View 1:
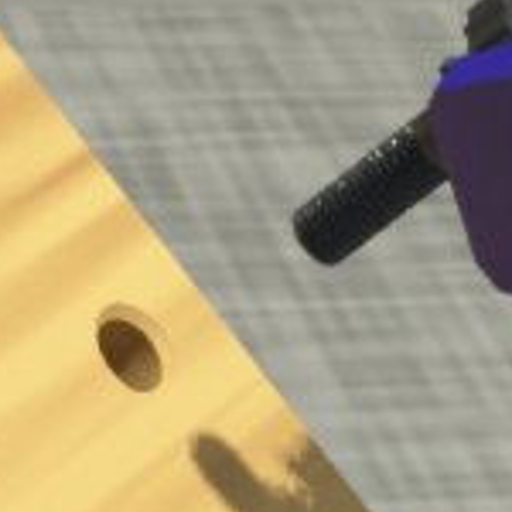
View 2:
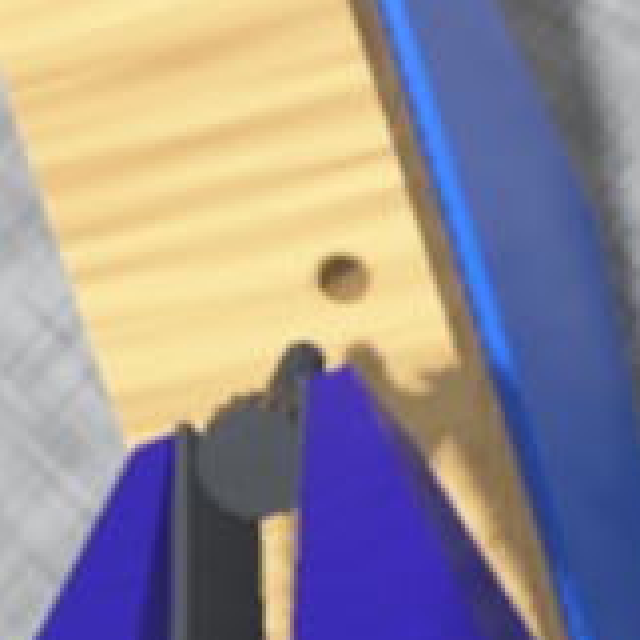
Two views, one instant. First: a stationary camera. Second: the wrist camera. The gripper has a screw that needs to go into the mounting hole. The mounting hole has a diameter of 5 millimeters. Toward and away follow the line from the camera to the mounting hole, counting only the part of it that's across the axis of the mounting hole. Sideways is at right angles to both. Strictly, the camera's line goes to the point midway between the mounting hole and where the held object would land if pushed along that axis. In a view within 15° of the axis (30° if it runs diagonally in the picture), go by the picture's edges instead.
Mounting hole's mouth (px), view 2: (342, 282)
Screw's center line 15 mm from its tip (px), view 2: (271, 431)
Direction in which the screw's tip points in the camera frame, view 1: [-0.61, 0.56, 0.56]
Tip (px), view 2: (305, 360)
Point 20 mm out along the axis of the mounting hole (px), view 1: (356, 178)
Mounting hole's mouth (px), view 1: (137, 349)
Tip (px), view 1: (316, 237)
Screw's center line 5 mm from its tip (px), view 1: (374, 192)
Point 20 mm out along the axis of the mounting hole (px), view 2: (306, 361)
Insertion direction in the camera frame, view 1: [-0.61, 0.56, 0.56]
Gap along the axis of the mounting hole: 16 mm
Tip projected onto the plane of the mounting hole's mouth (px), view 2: (334, 297)
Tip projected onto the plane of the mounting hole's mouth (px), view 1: (140, 373)
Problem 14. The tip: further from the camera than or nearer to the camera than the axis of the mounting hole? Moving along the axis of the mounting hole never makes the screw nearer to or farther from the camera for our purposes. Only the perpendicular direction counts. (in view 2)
Further
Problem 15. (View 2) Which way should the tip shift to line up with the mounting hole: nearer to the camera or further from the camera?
Nearer
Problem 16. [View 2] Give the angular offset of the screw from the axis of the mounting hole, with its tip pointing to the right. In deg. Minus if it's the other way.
0.0
